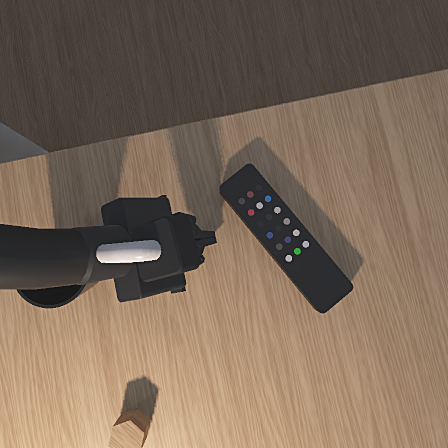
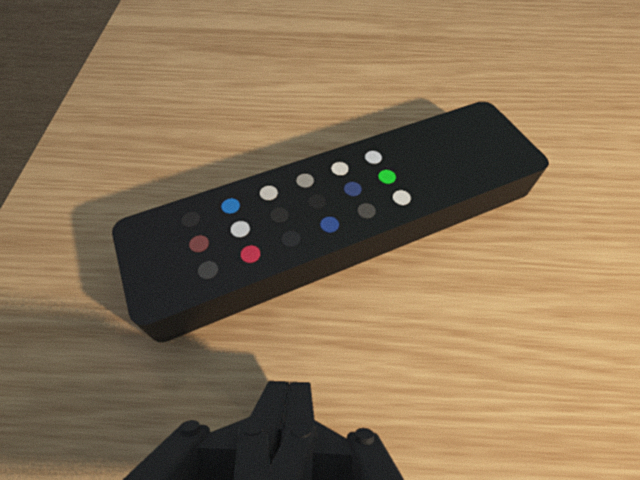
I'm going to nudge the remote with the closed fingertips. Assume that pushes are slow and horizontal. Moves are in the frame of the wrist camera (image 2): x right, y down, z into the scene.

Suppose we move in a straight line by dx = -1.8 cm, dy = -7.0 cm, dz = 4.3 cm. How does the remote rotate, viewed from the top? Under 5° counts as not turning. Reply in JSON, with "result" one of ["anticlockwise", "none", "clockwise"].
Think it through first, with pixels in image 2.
The push goes from (288, 413) to (254, 206).
In image 2, it goes mostly up.
The center of mass is at (342, 206).
The push's line passes left of the center of mass.
Pushing up, left of the center of mass, turns it clockwise.
Answer: {"result": "clockwise"}
